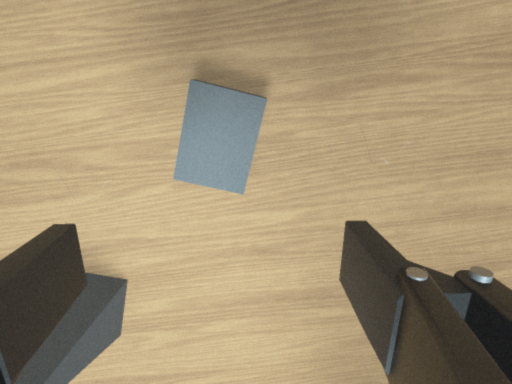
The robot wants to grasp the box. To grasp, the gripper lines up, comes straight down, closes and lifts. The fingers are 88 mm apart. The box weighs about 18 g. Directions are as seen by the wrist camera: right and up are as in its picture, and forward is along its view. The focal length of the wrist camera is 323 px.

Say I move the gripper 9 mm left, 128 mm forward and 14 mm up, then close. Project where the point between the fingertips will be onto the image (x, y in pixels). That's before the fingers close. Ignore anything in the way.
(224, 201)

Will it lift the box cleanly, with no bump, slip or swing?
No
